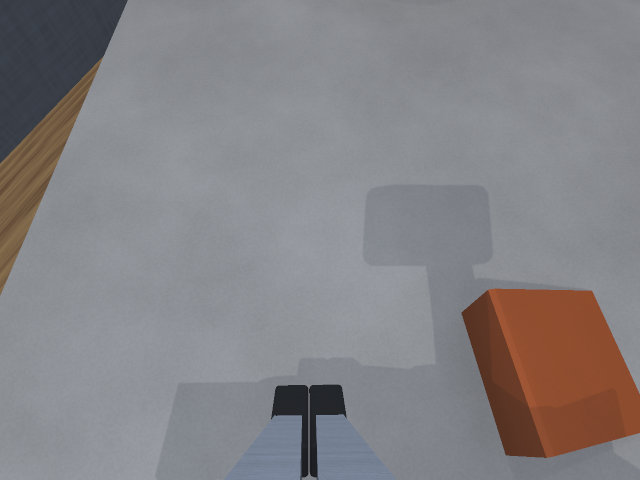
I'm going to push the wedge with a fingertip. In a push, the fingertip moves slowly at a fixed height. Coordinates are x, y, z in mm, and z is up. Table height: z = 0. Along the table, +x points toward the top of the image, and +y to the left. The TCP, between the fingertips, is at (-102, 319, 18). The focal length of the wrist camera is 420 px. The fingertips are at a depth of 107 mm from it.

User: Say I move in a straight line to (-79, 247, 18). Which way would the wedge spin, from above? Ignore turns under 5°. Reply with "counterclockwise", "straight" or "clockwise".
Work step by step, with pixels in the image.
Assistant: The push goes from (308, 397) to (564, 312).
In the image, it goes mostly right.
The center of mass is at (545, 366). Projected to the push's height, it's at (564, 360).
The push's line passes above the center of mass.
Pushing right, above the center of mass, turns it clockwise.
Answer: clockwise

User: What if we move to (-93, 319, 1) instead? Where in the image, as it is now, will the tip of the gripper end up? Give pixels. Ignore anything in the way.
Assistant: (309, 372)
